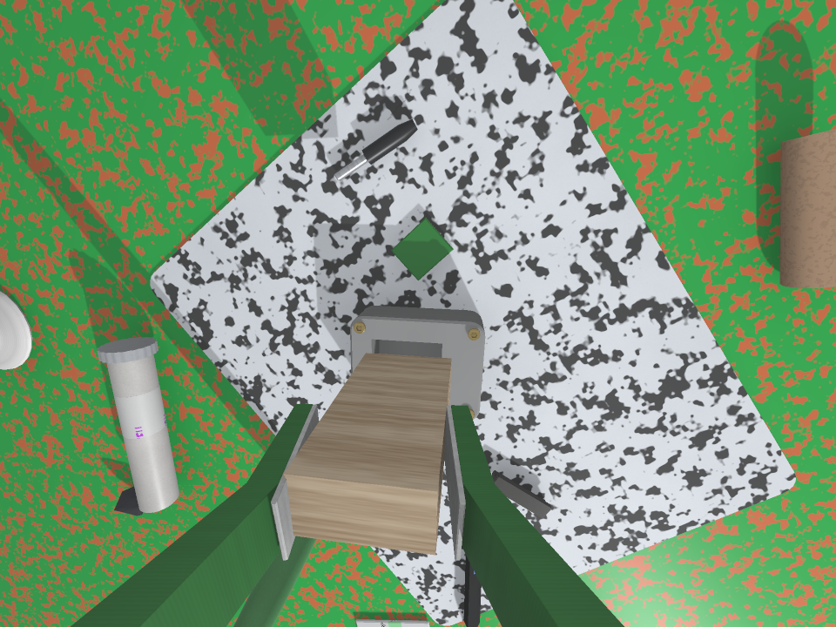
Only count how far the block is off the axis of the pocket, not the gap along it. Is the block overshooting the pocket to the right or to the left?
right

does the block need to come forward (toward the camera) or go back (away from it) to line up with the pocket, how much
back, 7.5 mm

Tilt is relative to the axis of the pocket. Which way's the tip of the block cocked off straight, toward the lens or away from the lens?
Toward
